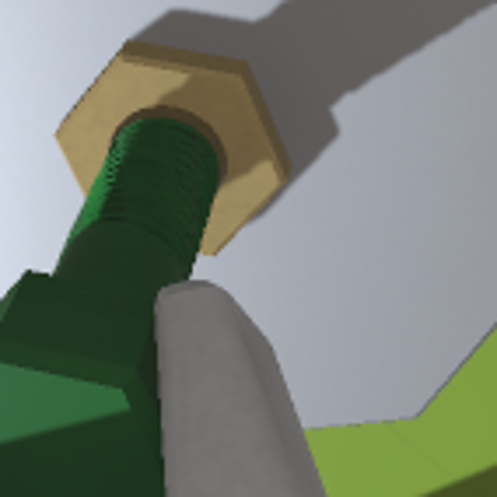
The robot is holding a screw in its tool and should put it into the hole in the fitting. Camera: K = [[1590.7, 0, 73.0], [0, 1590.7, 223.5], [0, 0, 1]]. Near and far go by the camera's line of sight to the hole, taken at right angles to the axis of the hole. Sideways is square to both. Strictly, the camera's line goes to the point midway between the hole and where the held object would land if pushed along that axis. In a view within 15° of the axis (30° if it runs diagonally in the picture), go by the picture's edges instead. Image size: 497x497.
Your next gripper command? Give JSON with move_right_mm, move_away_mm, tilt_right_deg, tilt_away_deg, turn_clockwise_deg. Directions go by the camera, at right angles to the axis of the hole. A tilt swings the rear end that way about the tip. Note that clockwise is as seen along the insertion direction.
{"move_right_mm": 0.0, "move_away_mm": 0.1, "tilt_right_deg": -2, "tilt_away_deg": 2, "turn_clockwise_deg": 0}
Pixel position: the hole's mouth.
(167, 160)
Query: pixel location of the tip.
(164, 167)
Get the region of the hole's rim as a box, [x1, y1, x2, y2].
[108, 105, 227, 213]
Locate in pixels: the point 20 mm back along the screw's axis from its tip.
(103, 323)
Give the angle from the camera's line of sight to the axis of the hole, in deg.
30
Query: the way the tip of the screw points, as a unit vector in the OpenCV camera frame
[0.22, -0.48, 0.85]
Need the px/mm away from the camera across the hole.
12.6
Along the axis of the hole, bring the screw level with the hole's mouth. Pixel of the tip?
(168, 159)
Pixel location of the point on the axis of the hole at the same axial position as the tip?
(163, 168)
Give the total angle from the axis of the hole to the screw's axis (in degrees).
2
